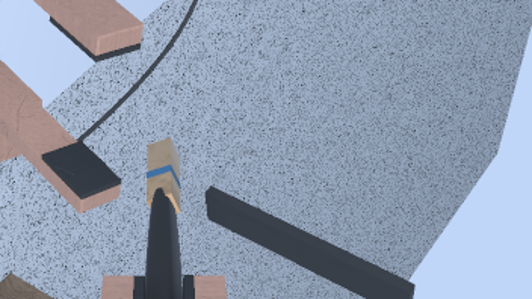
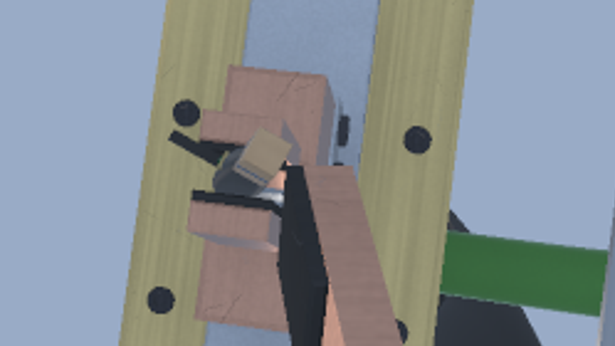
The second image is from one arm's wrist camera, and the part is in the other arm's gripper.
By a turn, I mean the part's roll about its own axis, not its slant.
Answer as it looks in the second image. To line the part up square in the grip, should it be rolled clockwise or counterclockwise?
counterclockwise
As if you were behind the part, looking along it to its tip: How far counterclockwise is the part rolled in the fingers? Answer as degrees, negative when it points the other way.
+22
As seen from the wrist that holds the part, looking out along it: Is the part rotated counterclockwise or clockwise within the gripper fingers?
counterclockwise
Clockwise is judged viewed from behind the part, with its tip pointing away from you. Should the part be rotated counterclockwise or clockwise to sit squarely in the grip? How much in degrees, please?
clockwise, 22 degrees
